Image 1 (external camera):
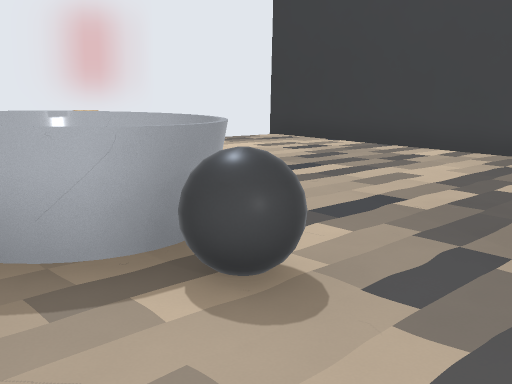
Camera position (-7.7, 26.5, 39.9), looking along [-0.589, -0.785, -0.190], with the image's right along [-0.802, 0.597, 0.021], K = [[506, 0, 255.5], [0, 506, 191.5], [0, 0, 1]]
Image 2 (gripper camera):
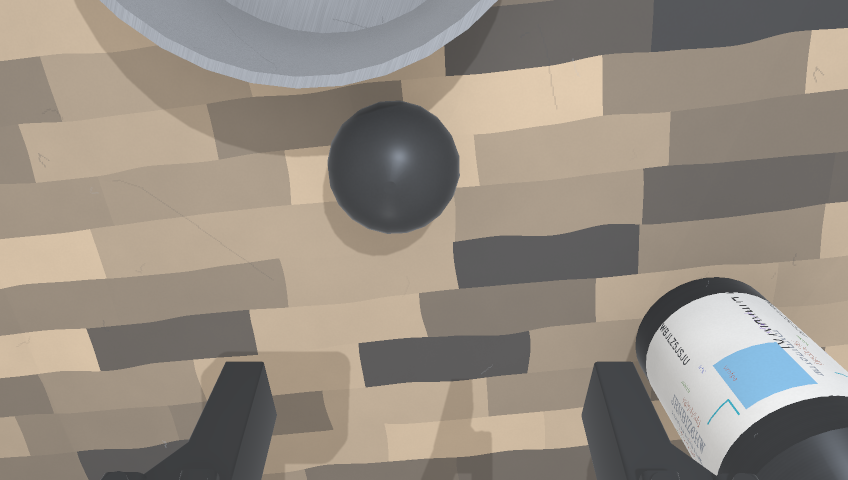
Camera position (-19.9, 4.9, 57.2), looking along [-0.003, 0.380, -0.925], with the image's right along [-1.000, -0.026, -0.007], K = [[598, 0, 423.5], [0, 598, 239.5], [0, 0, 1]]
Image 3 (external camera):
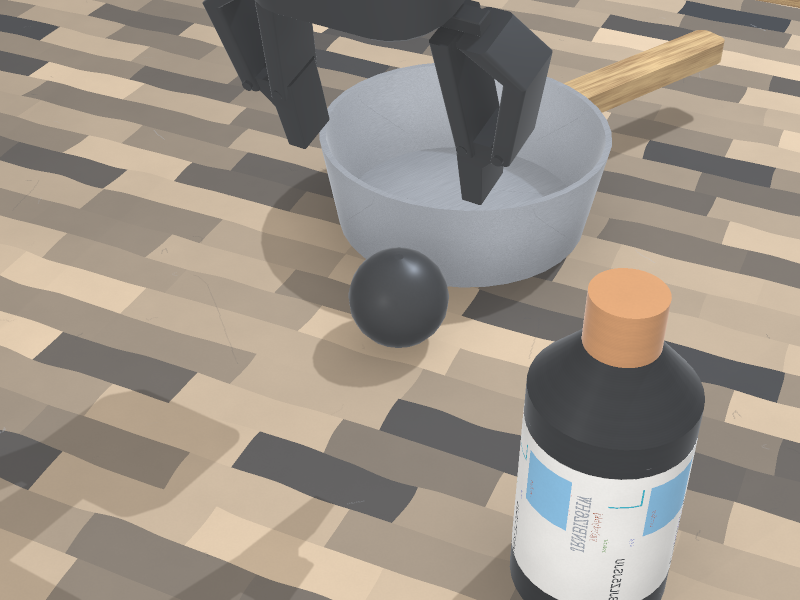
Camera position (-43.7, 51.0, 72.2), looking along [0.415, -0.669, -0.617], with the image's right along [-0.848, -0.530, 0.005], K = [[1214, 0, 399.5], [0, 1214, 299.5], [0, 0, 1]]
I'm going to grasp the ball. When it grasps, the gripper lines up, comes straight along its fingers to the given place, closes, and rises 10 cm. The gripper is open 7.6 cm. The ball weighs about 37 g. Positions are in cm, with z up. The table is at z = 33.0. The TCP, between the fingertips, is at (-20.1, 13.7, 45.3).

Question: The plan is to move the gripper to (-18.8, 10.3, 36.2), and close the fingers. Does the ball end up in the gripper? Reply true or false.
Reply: true

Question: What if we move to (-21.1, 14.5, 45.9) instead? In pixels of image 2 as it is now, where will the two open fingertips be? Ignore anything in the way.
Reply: (305, 435) and (628, 436)

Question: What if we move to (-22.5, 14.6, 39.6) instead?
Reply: (384, 310) and (611, 310)

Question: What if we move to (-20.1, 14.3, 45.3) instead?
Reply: (272, 411) and (584, 411)
